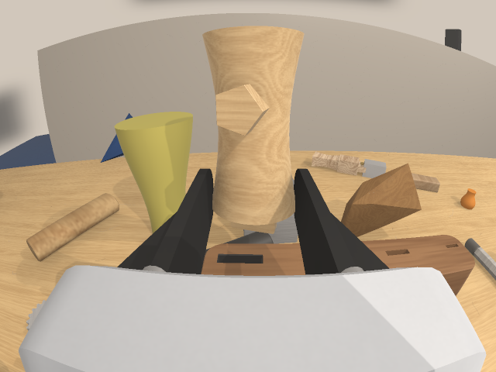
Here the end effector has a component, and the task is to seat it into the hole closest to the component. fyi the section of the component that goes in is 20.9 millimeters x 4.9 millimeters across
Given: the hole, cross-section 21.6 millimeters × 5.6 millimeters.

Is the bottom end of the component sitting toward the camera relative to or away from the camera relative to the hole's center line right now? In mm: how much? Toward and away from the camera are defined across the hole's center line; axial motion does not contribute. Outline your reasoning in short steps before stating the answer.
Bottom at (253,228), hole at (240,258)
Gap along the axis ≈ 16.1 mm
Pushed straight in, it lands at (253,253)
Its miss has a component of 4.6 px away from the camera
Scale that way ≈ 1.32 px/mm
Offset = 4.6 / 1.32 = 3.5 mm
Answer: 3.5 mm away

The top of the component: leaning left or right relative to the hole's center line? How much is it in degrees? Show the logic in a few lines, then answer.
Bottom at (253,228)
50 mm back along its center line: (253,120)
If it were straight, that would be at (253,121)
The difference has a component of 0.0 px right
At about 2.56 px/mm, that's 0.0 / 2.56 = 0.0 mm
Its top leans asin(0.0 / 50) = 0° that way
Answer: 0 degrees

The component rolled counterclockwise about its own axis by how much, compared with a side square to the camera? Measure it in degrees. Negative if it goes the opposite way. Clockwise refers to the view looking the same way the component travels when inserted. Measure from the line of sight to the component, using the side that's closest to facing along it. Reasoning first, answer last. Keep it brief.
Across its bottom, its midline runs from (233,224) to (274,231)
Square to the camera, that would run from (232,228) to (274,228)
So it's rolled about 15° clockwise
Answer: -15

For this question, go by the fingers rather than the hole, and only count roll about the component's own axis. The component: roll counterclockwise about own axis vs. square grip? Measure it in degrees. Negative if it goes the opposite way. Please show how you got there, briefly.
Across its bottom, its midline runs from (233,224) to (274,231)
Square in the fingers, that would run from (232,228) to (274,228)
So it's rolled about 15° clockwise
Answer: -15

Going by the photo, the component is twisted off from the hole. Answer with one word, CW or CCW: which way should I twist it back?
CCW

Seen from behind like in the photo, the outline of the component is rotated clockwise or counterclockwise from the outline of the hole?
clockwise

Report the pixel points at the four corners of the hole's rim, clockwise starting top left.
(219,254), (261,255), (262,262), (217,262)

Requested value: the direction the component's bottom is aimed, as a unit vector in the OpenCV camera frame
[0.01, 0.90, 0.43]
